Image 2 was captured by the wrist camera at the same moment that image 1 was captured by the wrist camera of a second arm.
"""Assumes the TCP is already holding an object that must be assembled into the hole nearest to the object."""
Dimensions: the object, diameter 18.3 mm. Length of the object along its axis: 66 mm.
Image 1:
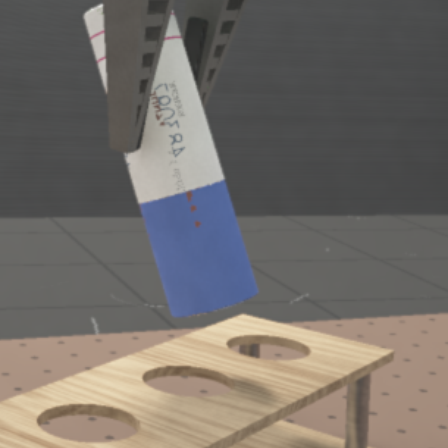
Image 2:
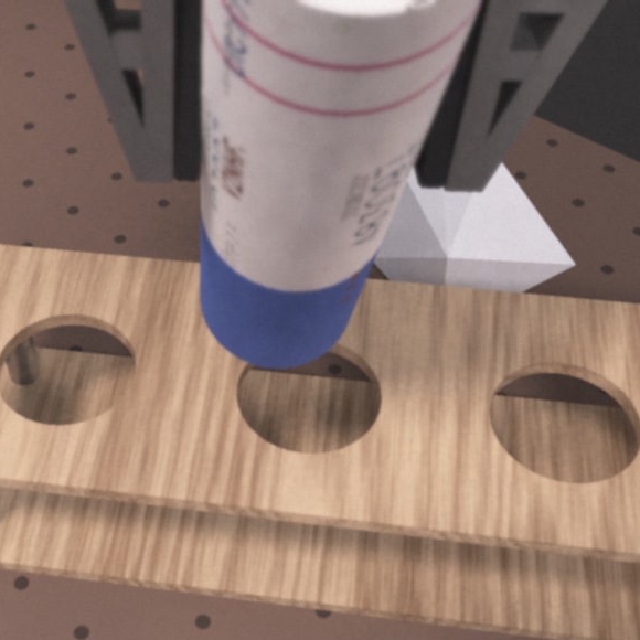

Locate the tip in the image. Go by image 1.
[215, 304]
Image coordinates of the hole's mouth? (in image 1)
[188, 380]
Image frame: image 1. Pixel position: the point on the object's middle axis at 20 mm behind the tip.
[186, 209]
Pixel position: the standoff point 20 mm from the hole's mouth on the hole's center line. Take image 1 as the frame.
[192, 282]
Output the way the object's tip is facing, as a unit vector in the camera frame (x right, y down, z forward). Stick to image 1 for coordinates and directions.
[0.27, 0.95, -0.13]
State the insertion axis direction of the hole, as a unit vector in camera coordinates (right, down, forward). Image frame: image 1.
[-0.04, 1.00, 0.03]
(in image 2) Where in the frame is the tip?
[276, 296]
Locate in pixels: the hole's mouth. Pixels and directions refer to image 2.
[308, 393]
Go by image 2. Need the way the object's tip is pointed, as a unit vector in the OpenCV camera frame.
[0.00, 0.26, 0.97]
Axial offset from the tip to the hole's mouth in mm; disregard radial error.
15 mm
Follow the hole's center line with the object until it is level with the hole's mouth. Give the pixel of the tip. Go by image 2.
[272, 374]
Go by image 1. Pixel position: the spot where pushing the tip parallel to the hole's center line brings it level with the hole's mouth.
[212, 377]
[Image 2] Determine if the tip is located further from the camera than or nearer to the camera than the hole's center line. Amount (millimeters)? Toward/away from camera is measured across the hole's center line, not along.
3 mm further
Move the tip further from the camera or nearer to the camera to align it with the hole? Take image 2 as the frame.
nearer
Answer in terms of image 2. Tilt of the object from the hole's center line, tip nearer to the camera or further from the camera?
further
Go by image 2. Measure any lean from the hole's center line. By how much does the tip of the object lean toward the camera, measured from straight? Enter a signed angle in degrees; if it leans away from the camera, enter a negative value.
-20°
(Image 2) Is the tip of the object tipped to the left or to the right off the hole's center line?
left
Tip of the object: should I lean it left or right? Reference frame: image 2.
Right.
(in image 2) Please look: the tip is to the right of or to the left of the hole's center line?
left
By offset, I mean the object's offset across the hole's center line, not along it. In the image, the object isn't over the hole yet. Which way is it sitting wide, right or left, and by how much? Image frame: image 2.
Left, 5 mm
